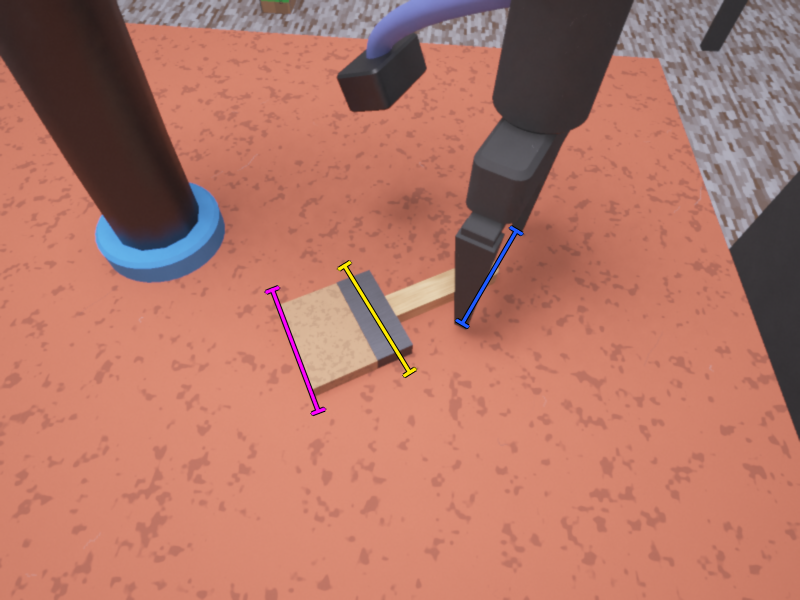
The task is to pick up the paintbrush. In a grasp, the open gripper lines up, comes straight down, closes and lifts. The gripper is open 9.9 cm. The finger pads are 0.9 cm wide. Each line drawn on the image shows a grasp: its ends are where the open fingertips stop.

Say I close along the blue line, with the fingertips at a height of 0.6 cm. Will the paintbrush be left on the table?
Yes.
